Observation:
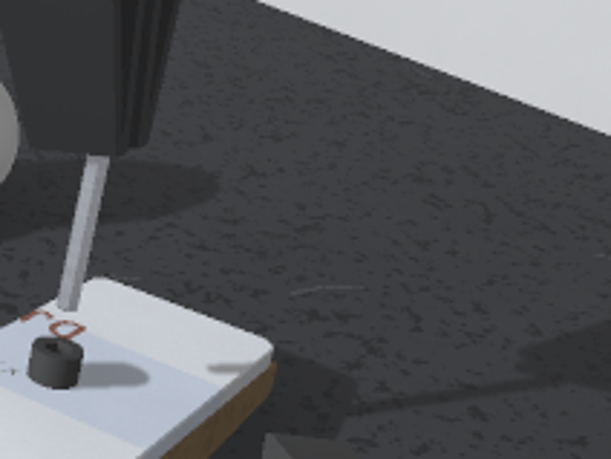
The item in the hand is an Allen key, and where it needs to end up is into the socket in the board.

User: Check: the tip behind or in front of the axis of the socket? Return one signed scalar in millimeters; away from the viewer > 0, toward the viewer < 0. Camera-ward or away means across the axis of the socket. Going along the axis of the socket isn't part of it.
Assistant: 0.0
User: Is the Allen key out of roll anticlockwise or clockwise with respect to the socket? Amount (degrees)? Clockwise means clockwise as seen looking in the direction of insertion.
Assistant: Can't tell exactly from this view: somewhere between 38° clockwise and 19° anticlockwise. A closer look or another angle would help.
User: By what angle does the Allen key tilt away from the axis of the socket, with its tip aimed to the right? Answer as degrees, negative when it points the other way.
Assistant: 0
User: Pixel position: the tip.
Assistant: [66, 308]
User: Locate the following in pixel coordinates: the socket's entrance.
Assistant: [58, 347]
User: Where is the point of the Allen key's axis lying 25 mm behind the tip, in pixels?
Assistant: [94, 175]
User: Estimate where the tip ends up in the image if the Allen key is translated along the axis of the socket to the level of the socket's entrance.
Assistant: [58, 347]
